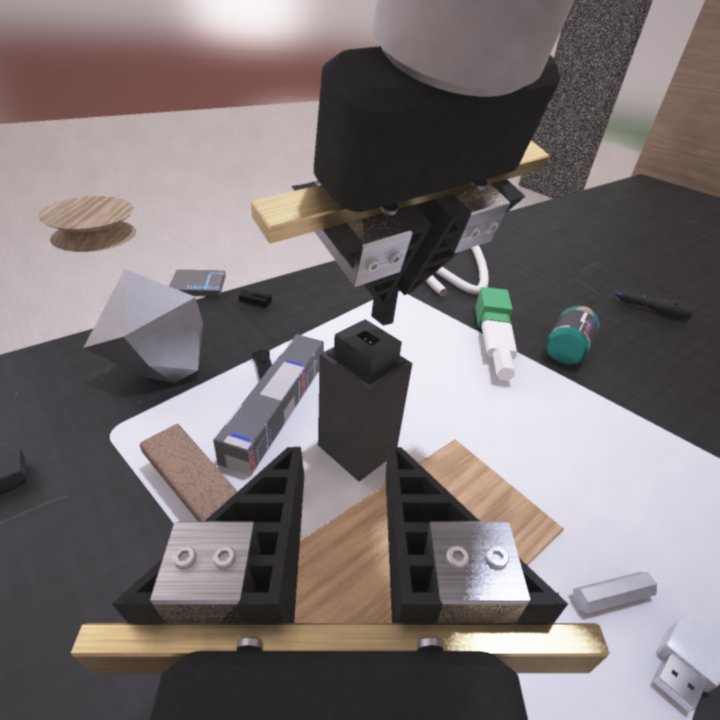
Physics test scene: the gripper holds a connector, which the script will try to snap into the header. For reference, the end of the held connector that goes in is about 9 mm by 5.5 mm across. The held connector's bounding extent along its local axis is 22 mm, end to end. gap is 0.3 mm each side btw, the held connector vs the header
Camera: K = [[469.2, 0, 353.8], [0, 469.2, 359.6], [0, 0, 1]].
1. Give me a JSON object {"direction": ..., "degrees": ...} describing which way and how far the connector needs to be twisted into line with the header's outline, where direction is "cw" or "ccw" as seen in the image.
{"direction": "ccw", "degrees": 12}
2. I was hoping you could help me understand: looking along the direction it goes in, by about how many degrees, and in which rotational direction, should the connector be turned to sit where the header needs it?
12° counterclockwise
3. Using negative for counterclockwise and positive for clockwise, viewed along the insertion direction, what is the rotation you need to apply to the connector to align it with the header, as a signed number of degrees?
-12°
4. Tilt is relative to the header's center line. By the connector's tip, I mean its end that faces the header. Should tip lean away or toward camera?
away
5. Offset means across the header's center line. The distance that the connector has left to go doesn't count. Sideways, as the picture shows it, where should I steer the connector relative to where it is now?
Further left
